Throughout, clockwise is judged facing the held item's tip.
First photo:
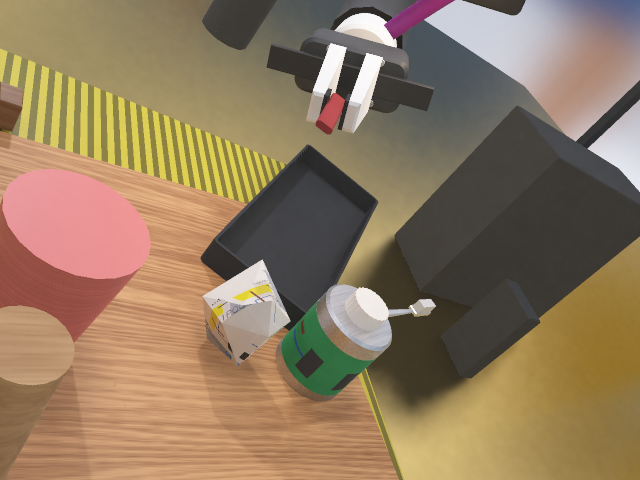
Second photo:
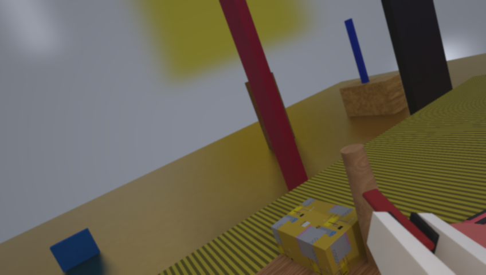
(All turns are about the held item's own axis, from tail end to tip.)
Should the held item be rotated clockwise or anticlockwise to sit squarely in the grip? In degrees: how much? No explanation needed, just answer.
Anticlockwise, 22.5°

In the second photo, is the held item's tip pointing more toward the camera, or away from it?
Away
